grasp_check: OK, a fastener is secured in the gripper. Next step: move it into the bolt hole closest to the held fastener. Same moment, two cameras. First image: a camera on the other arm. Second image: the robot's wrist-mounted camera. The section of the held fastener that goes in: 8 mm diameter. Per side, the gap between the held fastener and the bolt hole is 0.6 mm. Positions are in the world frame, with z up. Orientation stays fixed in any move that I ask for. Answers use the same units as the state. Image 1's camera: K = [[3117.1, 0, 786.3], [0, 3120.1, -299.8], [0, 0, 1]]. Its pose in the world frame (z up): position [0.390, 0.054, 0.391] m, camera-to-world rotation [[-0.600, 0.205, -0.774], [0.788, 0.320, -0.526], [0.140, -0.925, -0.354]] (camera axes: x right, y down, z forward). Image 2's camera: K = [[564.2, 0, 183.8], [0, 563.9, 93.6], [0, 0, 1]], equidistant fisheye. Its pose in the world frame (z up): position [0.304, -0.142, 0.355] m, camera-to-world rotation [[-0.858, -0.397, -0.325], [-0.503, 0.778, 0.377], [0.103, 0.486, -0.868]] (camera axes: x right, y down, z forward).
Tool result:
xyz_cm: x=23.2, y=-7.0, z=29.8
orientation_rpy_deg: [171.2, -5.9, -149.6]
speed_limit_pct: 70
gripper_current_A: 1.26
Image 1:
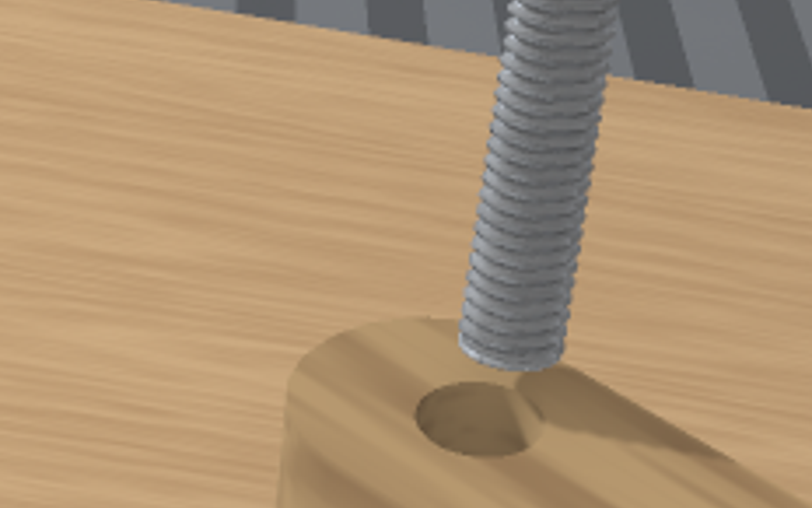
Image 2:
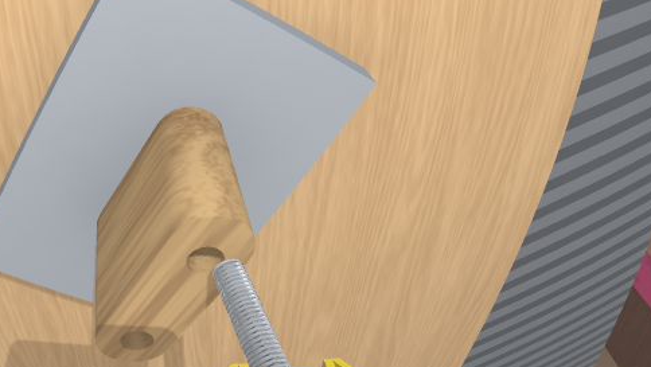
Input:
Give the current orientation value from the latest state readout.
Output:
[171.2, -5.9, -149.6]
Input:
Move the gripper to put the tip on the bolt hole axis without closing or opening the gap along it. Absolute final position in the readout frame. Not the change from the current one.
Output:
x=23.7, y=-6.8, z=29.8
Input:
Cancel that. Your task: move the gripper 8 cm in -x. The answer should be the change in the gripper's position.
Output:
x=-8.0, y=0.0, z=0.0
